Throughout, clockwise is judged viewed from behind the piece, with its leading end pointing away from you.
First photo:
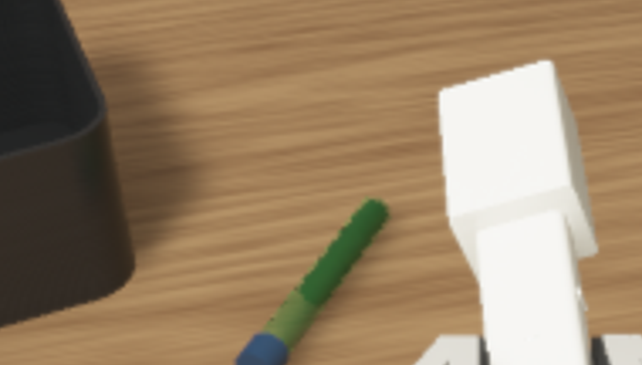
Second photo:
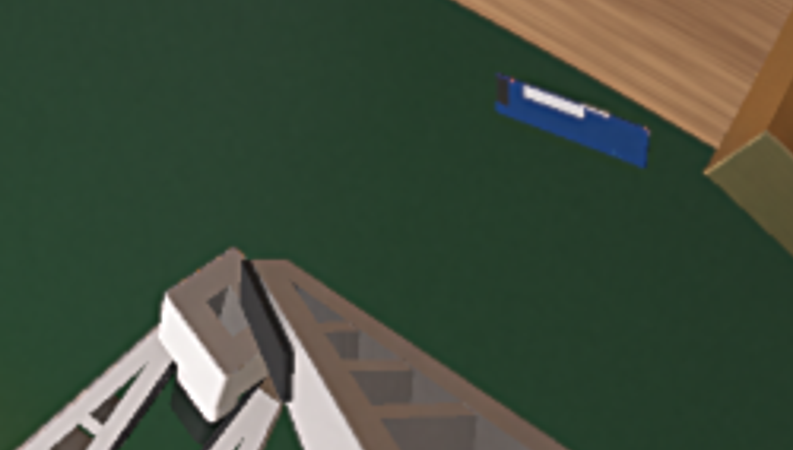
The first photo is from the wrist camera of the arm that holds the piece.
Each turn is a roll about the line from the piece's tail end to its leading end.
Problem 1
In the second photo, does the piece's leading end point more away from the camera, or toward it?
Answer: Toward

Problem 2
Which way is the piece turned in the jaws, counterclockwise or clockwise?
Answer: Counterclockwise
